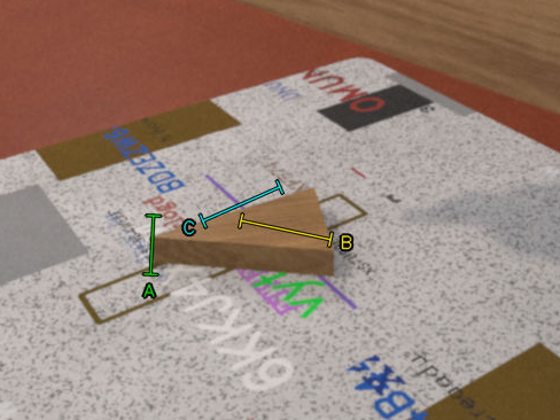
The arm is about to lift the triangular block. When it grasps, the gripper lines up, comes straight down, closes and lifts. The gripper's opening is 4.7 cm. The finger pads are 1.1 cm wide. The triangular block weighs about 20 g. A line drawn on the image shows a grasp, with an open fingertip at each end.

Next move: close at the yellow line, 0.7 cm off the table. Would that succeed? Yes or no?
No
